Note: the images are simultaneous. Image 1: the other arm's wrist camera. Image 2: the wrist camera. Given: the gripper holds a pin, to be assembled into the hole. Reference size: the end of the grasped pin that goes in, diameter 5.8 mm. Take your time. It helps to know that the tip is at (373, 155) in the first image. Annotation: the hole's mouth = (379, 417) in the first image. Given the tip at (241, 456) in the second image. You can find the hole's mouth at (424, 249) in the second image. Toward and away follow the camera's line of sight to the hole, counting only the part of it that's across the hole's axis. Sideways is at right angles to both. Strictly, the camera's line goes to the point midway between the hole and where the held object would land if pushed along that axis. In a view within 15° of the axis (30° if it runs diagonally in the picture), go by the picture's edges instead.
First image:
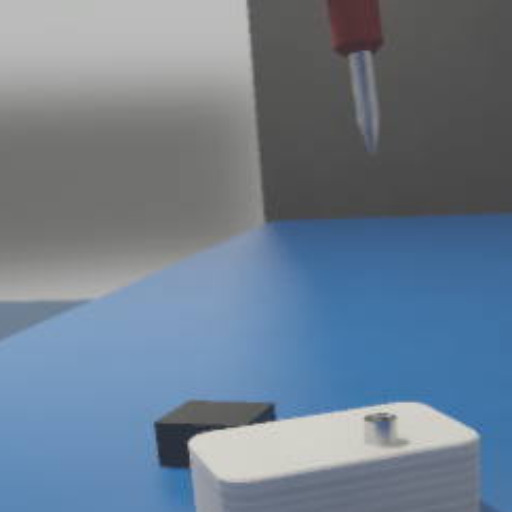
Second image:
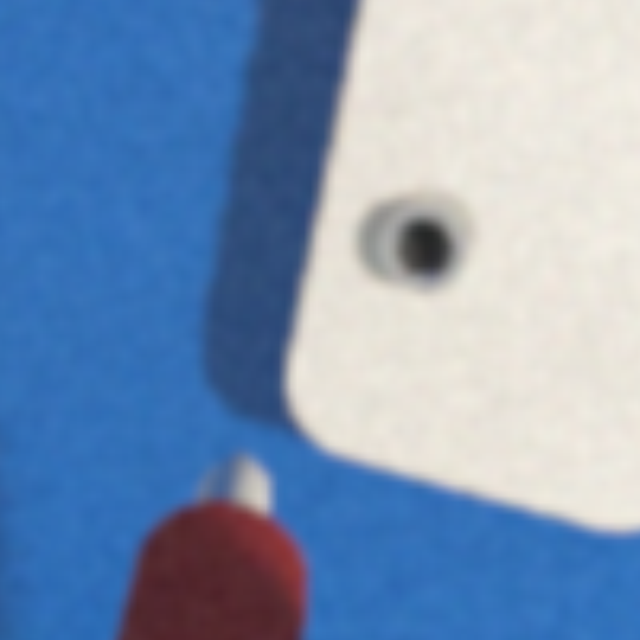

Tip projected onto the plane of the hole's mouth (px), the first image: (384, 422)
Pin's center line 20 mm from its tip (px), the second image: (226, 545)
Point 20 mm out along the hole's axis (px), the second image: (395, 299)
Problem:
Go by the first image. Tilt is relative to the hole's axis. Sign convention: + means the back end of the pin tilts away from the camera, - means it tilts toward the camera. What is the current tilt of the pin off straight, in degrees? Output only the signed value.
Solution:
+8
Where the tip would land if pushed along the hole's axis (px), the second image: (384, 231)
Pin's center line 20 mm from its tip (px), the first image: (362, 76)
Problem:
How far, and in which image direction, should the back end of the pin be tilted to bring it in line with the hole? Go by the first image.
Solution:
6° to the right
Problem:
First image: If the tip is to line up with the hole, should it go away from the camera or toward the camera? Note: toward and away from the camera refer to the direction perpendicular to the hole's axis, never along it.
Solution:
Away
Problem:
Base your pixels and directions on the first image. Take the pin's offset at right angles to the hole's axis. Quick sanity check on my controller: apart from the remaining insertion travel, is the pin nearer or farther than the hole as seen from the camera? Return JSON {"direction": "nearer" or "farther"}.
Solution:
{"direction": "nearer"}
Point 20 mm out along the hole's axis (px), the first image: (377, 351)
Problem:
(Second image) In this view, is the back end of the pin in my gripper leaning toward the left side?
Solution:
No
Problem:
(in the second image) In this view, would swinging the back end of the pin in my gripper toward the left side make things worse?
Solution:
No
